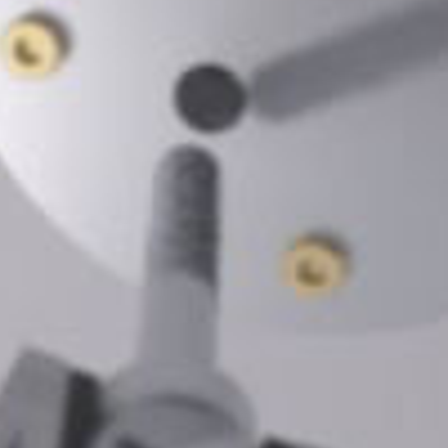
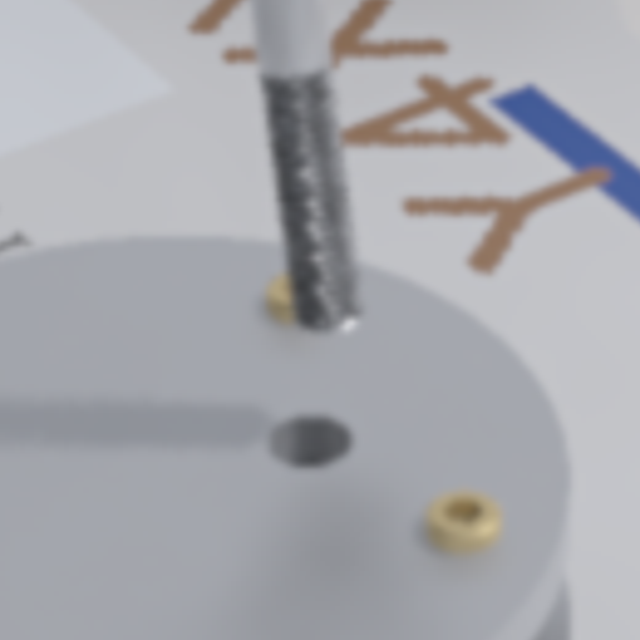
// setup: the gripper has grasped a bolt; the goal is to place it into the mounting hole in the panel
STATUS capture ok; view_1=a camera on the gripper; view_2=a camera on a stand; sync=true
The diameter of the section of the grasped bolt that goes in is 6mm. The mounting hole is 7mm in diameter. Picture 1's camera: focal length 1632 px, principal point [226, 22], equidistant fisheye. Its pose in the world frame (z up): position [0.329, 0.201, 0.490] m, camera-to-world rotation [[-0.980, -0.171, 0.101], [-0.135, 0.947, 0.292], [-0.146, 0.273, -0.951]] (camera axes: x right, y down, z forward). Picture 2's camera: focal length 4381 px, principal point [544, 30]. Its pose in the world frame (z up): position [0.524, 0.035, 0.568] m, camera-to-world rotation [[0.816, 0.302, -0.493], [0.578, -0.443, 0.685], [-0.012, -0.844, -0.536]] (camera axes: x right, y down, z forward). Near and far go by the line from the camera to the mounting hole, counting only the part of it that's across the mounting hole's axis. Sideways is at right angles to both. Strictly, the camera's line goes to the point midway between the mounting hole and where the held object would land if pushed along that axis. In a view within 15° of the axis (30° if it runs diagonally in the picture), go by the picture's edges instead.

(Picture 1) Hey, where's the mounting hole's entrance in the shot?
[209, 98]
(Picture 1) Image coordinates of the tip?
[188, 173]
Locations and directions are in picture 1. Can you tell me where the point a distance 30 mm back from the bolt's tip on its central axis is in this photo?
[175, 359]
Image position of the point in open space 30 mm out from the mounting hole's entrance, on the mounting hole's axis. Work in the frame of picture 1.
[146, 225]
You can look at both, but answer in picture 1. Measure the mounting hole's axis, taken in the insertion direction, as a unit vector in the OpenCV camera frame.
[0.15, -0.27, 0.95]
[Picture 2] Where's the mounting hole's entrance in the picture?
[309, 441]
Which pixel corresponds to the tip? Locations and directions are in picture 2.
[329, 317]
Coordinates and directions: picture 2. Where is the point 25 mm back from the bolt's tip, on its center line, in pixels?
[291, 36]
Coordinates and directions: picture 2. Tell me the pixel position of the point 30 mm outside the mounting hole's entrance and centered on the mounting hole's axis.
[294, 133]
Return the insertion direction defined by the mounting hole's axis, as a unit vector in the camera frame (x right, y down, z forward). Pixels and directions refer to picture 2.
[0.01, 0.84, 0.54]
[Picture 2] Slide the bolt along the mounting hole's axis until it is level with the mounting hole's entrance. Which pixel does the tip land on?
[333, 418]
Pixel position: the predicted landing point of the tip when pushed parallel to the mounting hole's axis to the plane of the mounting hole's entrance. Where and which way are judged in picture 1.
[206, 133]
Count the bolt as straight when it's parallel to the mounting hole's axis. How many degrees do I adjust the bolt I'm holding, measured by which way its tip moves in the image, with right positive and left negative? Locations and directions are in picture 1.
9°
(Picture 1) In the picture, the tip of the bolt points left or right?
left
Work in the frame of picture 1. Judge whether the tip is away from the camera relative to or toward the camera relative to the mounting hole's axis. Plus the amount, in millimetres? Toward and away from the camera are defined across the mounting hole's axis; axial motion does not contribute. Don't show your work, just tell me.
away, 3.3 mm
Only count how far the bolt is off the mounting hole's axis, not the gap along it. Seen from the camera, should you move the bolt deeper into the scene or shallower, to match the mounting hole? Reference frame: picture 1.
Shallower
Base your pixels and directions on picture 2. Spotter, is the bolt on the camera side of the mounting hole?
No
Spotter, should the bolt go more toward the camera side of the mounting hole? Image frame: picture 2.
Yes
